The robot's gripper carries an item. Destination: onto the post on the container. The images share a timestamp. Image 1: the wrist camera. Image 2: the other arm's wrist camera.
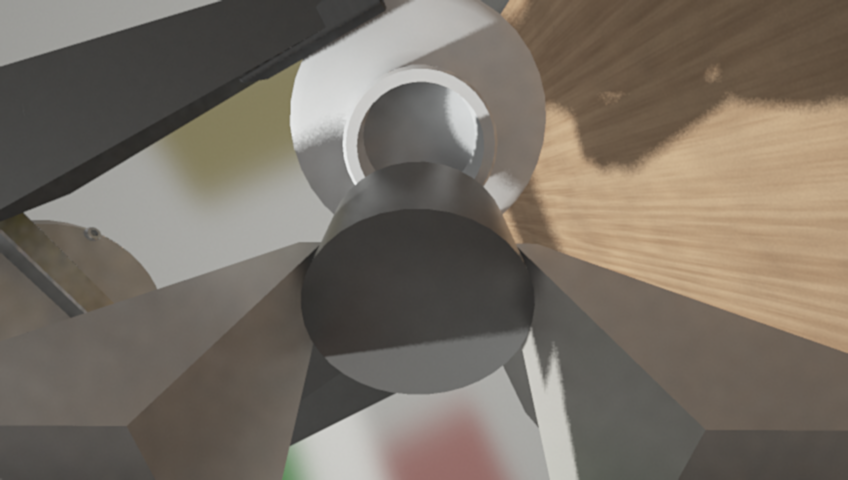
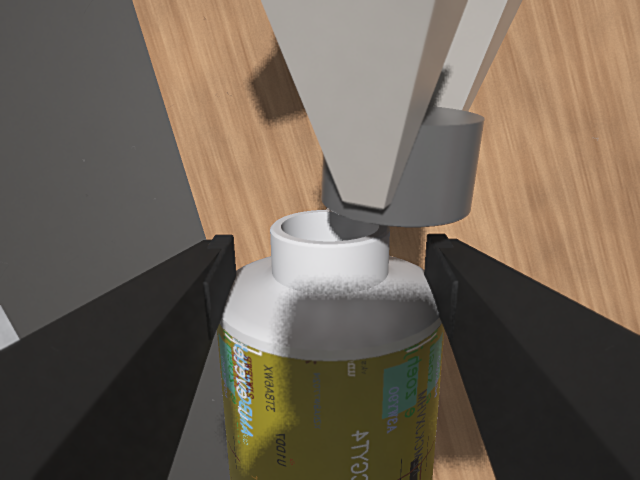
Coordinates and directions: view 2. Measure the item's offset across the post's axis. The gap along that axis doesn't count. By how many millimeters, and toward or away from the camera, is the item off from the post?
8 mm toward the camera.
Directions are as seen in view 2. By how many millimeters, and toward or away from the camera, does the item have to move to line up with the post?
8 mm away from the camera.
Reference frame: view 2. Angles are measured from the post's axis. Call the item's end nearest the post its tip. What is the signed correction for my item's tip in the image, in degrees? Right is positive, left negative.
2.6°
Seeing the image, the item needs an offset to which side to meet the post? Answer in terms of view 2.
The left
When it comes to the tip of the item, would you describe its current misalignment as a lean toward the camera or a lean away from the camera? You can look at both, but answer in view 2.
Away
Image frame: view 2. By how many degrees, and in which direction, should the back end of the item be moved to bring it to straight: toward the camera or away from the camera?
2.3°, away from the camera
